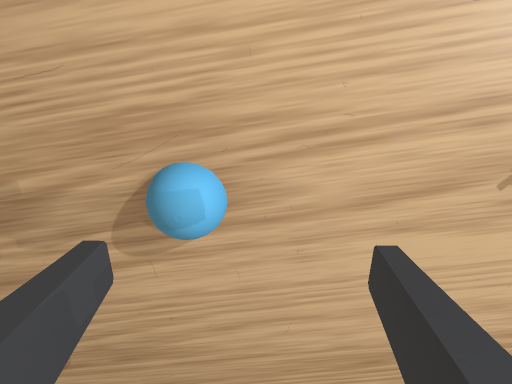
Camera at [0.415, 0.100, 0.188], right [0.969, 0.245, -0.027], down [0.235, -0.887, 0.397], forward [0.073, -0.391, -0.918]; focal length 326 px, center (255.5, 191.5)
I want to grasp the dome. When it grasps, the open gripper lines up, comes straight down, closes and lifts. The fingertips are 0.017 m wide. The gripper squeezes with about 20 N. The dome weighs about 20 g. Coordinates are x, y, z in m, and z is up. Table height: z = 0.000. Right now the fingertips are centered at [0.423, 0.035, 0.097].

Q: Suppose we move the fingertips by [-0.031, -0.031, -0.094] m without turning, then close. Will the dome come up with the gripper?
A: Yes.

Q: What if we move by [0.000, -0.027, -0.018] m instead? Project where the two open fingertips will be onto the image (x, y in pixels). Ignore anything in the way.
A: [124, 286] and [333, 290]

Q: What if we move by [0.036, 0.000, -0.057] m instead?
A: [230, 210] and [405, 212]
